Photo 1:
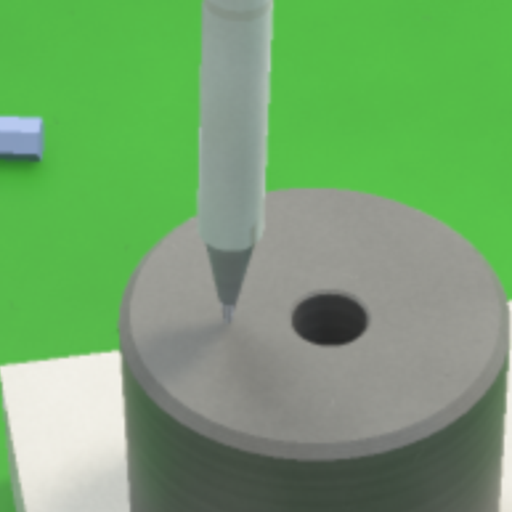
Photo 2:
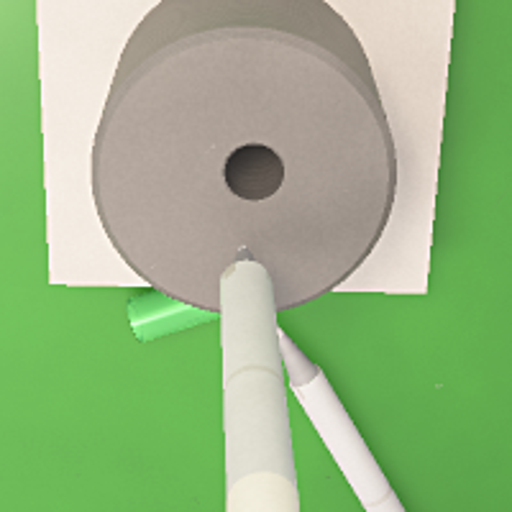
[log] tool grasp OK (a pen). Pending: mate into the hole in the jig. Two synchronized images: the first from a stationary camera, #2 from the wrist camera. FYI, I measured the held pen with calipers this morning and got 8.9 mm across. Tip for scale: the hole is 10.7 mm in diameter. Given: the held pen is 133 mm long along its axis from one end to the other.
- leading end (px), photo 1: [227, 321]
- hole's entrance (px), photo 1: [329, 317]
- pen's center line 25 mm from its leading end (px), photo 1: [231, 188]
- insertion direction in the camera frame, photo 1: [-0.06, 0.66, 0.74]
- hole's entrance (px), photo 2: [254, 173]
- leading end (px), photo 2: [243, 246]
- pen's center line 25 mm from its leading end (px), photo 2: [247, 301]
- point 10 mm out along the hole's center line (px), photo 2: [254, 193]
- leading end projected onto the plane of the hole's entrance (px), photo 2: [243, 246]
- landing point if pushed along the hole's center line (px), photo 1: [227, 322]

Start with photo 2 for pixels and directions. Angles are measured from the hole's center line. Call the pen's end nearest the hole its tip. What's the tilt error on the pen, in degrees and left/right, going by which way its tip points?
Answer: 1.6° left

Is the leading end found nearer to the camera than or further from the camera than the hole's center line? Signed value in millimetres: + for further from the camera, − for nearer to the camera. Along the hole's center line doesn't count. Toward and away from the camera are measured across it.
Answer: 14.1

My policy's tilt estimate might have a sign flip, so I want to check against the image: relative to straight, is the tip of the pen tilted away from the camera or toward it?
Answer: The tip is tilted away from the camera.

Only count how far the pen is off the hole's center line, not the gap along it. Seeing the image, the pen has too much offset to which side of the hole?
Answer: The left

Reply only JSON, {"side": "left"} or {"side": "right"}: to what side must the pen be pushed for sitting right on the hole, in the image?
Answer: {"side": "right"}

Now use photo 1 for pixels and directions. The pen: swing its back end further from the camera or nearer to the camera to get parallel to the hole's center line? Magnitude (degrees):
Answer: 1.2° further
